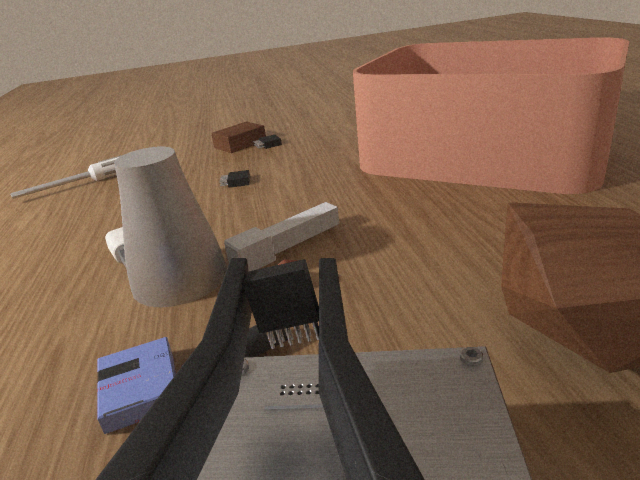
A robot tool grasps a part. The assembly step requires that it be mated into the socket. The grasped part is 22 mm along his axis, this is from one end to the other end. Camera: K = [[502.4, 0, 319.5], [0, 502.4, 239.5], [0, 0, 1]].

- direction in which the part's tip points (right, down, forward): [0.25, 0.90, 0.35]
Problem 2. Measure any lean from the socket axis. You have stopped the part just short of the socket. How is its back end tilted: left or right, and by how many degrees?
Left, 6.8°
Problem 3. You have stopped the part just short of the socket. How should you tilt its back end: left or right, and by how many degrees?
Right, 6.8°
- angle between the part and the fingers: 103.1 deg
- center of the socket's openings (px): [304, 389]
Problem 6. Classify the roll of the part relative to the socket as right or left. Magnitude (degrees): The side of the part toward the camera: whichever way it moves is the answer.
right, 2.8 deg
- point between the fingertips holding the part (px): [284, 285]
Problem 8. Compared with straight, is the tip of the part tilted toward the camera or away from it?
The tip is tilted 8.6° toward the camera.
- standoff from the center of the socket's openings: 18.1 mm
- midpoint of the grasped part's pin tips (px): [296, 340]
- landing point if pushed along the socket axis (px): [304, 389]
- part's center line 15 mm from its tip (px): [281, 292]
